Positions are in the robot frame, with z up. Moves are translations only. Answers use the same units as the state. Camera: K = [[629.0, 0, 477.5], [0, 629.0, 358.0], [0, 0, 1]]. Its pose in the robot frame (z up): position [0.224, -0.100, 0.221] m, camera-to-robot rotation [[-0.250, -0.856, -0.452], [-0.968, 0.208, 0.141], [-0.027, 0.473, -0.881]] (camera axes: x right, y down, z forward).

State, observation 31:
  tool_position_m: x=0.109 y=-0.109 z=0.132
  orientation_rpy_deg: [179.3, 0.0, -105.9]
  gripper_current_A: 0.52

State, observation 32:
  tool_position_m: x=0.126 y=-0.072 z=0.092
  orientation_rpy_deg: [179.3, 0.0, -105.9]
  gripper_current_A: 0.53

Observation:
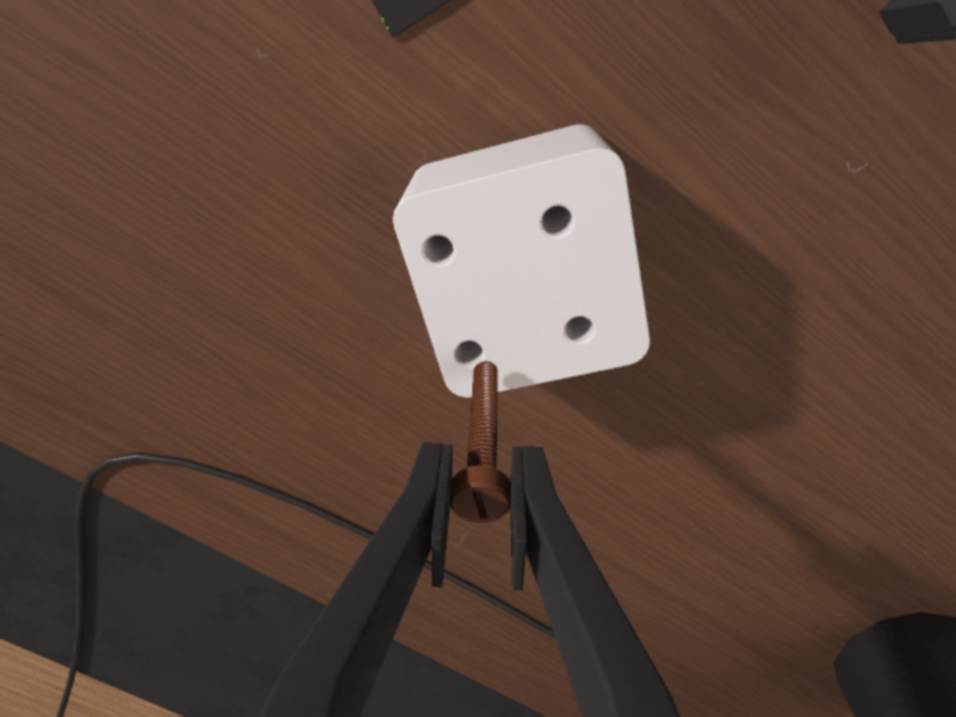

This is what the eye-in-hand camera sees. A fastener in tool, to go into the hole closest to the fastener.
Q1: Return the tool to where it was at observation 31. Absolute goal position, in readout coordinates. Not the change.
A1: x=0.109 y=-0.109 z=0.132

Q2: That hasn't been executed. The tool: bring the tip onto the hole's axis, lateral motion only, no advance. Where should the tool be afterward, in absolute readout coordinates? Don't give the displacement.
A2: x=0.130 y=-0.068 z=0.092

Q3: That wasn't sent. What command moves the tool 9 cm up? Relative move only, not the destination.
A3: x=0.000 y=0.000 z=0.090
